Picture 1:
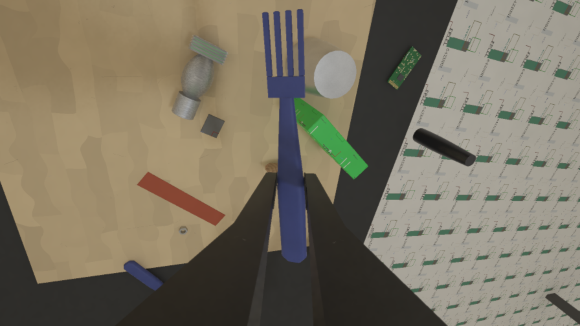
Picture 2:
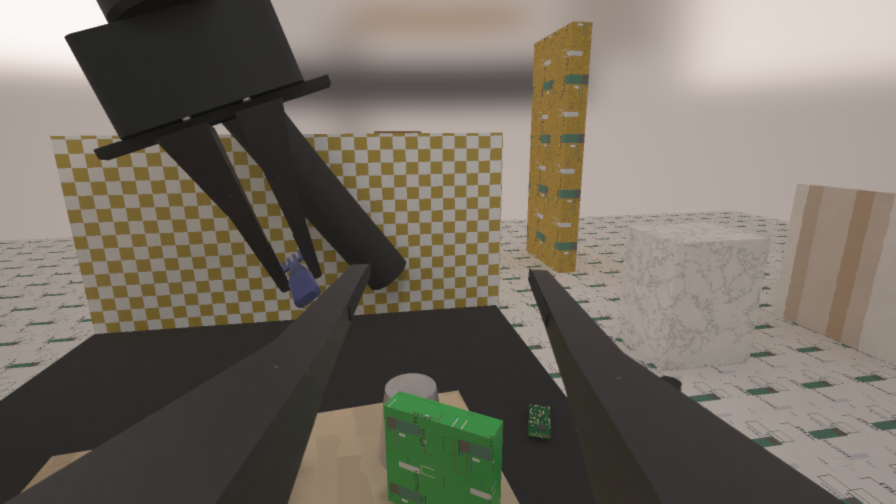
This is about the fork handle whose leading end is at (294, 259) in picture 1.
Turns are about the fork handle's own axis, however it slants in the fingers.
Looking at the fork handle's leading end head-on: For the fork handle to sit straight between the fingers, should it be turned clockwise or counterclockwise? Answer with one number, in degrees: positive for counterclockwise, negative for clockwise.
-14
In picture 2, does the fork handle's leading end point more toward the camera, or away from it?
toward
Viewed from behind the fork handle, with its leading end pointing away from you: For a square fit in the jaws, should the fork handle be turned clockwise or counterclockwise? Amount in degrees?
counterclockwise, 14°
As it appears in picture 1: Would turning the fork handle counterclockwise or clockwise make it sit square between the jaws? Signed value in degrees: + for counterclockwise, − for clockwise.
14
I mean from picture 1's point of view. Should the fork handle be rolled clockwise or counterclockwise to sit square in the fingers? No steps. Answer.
counterclockwise
